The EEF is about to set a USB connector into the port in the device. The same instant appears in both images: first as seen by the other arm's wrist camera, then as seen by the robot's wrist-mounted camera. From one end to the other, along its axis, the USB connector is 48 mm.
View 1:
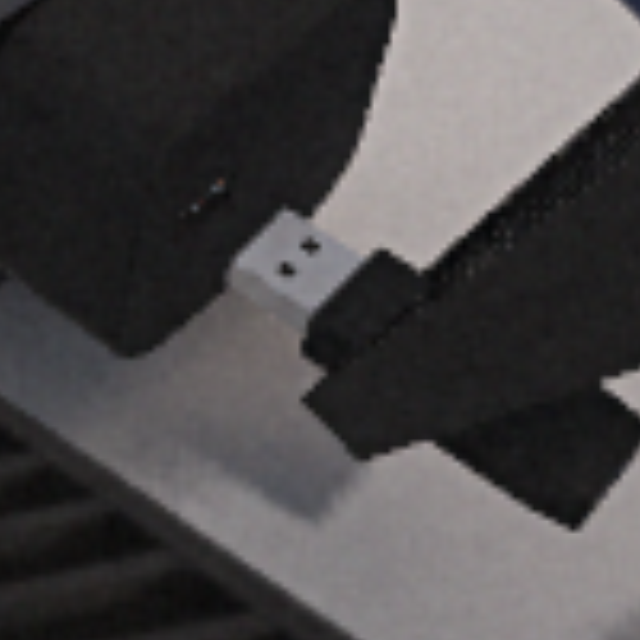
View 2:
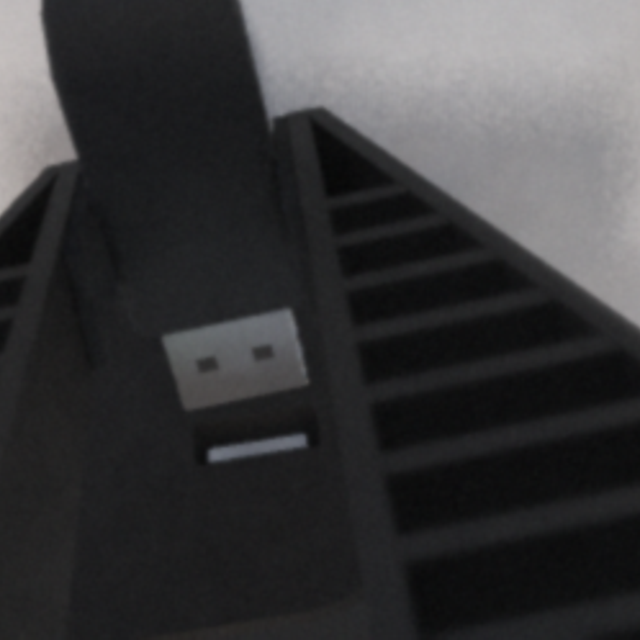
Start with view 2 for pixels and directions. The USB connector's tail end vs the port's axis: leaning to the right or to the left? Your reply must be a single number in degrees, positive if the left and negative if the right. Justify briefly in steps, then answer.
Tip at (244, 381)
30 mm back along its center line: (177, 146)
If it were straight, that would be at (196, 150)
The difference has a component of 17.8 px to the left
At about 11.68 px/mm, that's 17.8 / 11.68 = 1.5 mm
Its tail end leans asin(1.5 / 30) = 3° that way, so its tip points to the right
=> 3
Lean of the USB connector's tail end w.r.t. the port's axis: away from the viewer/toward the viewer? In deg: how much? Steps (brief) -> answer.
If it were straight, the USB connector would be seen about 40° from end-on
It's seen about 42° from end-on
Its tail end leans 42 - 40 = 2° away from the viewer, so its tip points toward the viewer
=> 2° away
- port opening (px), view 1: (204, 208)
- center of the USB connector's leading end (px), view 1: (255, 244)
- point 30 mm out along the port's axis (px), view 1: (409, 347)
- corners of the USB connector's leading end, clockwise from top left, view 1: (230, 259), (285, 206), (278, 229), (223, 282)
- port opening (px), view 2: (255, 434)
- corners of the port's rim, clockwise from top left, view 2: (191, 424), (314, 404), (321, 445), (194, 466)
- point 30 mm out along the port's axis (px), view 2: (210, 217)
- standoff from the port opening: 7.8 mm
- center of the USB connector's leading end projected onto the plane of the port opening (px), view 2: (255, 433)
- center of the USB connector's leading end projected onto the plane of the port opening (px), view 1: (204, 209)
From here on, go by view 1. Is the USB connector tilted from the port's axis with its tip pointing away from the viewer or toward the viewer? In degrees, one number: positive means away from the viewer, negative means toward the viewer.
-3
